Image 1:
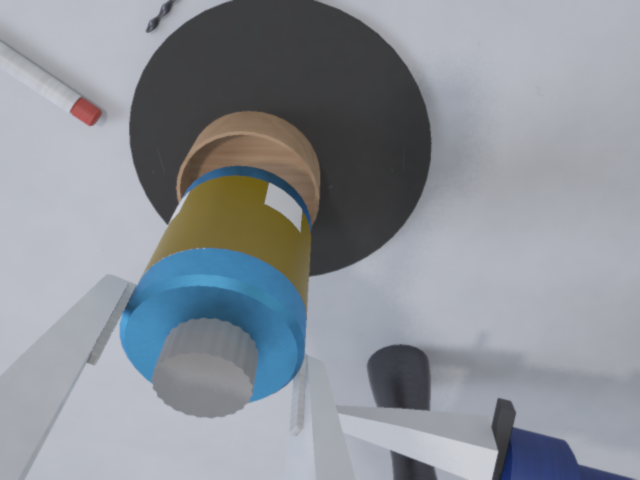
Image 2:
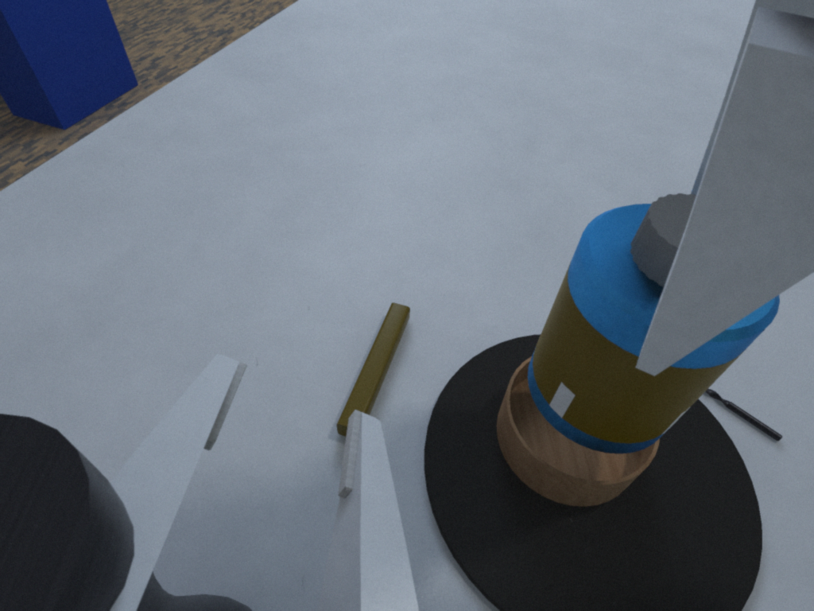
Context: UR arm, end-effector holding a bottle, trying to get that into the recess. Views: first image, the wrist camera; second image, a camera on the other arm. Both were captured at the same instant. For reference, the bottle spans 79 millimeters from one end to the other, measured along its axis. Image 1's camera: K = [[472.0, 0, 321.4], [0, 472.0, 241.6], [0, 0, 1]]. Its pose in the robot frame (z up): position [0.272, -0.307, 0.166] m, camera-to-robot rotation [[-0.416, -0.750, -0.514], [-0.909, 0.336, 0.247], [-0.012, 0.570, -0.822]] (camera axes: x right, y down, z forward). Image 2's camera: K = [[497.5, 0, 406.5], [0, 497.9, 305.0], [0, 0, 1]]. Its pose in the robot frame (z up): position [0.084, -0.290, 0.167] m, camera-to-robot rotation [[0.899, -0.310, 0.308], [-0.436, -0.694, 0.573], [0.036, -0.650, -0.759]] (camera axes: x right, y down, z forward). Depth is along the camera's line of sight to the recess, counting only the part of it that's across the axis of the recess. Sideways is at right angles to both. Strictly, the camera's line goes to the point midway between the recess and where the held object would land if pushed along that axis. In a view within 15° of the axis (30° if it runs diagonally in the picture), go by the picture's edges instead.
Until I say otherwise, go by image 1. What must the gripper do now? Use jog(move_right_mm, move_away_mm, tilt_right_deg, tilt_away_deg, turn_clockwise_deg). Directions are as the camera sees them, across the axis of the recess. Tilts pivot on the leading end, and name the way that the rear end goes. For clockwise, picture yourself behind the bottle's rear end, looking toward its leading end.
jog(-1.8, -0.1, 0, 0, 0)
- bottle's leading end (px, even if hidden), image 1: (246, 223)
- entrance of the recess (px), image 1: (248, 198)
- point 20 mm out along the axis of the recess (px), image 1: (241, 224)
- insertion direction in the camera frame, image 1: [0.01, -0.57, 0.82]
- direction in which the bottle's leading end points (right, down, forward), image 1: [0.01, -0.56, 0.83]
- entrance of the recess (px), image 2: (581, 409)
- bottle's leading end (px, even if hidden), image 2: (596, 389)
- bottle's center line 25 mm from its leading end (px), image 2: (621, 350)
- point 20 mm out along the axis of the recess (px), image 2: (598, 383)
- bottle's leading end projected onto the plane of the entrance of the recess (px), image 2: (581, 413)
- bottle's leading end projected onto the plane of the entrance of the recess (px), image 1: (252, 200)
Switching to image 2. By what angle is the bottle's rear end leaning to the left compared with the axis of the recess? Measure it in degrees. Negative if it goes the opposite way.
0
